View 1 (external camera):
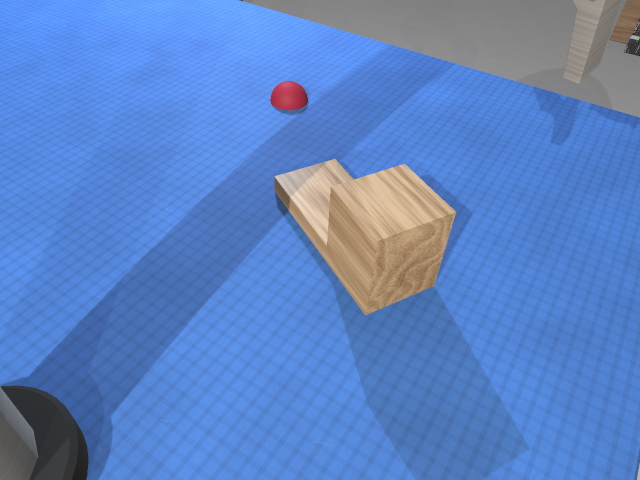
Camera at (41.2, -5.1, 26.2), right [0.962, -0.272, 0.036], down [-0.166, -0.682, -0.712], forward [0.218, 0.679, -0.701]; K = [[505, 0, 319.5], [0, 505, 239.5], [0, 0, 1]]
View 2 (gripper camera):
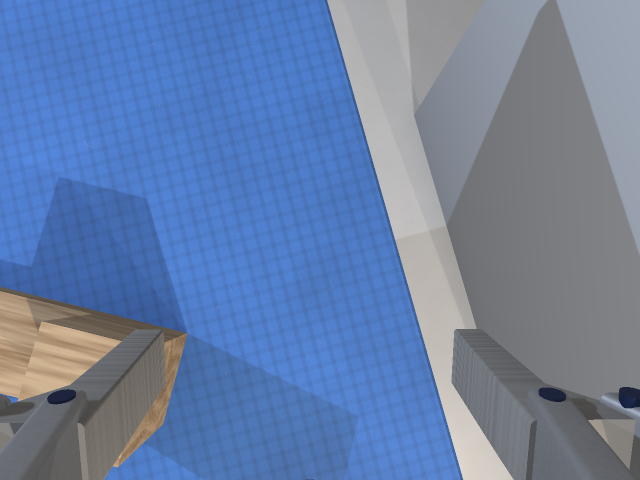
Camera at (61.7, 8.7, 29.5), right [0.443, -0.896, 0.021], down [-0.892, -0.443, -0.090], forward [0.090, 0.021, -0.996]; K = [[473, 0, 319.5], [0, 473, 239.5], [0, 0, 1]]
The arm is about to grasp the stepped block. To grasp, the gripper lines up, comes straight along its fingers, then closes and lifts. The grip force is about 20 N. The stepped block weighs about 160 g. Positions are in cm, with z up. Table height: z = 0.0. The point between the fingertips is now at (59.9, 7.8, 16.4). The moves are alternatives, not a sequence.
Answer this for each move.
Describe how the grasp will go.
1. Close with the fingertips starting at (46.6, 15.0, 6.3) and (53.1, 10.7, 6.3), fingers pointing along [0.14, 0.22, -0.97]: A finger catches its edge, and pushes it aside.
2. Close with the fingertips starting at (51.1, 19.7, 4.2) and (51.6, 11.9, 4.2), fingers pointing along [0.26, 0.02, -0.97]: It's held firmly, and lifts cleanly.
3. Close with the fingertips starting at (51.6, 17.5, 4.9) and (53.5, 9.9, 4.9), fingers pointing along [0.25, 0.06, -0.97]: A finger hits the stepped block on the way in.
